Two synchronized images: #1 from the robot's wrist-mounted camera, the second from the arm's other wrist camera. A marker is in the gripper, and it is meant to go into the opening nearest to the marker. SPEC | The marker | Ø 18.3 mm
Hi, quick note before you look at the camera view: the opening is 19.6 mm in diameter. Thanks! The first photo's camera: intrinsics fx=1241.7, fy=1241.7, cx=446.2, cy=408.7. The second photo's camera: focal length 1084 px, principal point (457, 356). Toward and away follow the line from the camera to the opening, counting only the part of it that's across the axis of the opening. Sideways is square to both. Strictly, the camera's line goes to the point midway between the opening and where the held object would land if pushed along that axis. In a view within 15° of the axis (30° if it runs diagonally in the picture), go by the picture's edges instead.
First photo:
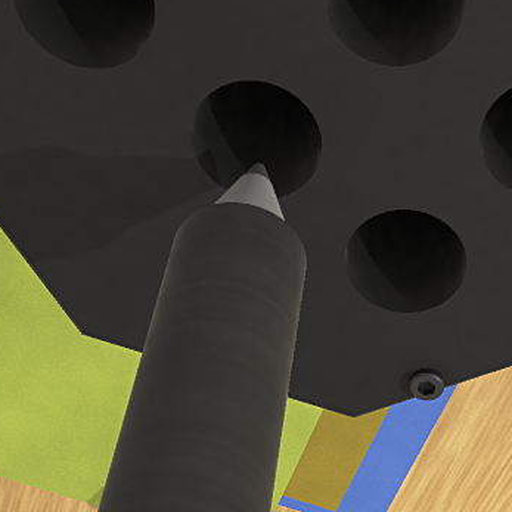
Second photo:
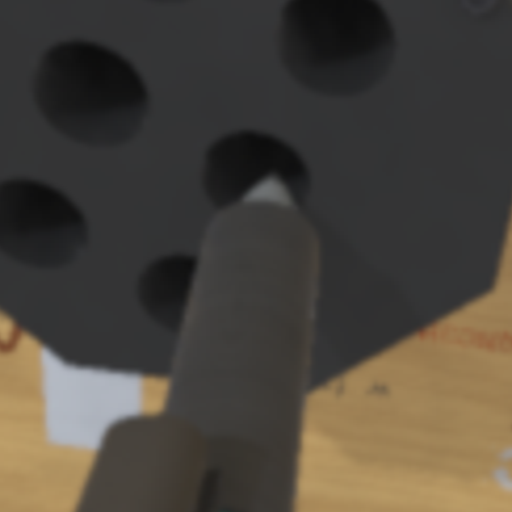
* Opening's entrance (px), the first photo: (256, 141)
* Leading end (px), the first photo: (259, 168)
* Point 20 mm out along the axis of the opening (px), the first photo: (237, 210)
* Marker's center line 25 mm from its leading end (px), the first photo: (237, 268)
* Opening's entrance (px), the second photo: (255, 180)
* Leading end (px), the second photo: (274, 179)
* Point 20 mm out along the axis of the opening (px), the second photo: (236, 242)
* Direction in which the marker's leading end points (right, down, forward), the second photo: [-0.05, -0.62, 0.78]
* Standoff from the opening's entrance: 1.2 mm
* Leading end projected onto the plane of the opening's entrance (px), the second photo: (275, 175)
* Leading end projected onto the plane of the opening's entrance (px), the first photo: (260, 164)

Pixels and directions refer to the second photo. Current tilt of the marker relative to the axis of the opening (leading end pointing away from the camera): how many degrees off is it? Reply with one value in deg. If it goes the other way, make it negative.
+2

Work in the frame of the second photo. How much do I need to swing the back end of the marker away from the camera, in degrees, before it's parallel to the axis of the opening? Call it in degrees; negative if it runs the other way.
+2

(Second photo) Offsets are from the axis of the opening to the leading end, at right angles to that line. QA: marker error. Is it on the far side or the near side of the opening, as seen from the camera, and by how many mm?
Near side, 2.2 mm

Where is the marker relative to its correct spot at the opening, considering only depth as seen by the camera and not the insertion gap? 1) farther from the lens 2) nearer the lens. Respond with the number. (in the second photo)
2

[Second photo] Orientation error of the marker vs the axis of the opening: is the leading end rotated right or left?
Left

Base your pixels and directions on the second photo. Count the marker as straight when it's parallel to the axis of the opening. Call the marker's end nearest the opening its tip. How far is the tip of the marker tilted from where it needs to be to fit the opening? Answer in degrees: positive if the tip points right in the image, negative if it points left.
-3°

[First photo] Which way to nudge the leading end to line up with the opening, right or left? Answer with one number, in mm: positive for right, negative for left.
-1.4

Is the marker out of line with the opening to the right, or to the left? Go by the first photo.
right
